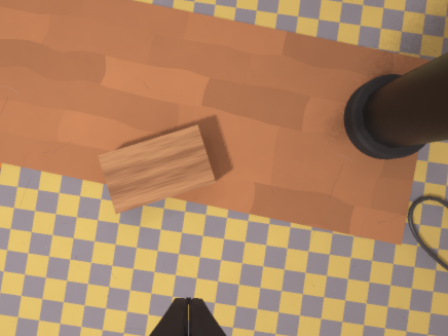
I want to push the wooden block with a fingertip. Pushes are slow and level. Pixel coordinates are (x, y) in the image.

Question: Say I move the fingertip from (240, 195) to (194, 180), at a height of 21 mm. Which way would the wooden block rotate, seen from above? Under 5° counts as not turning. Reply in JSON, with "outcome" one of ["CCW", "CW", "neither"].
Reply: {"outcome": "CCW"}
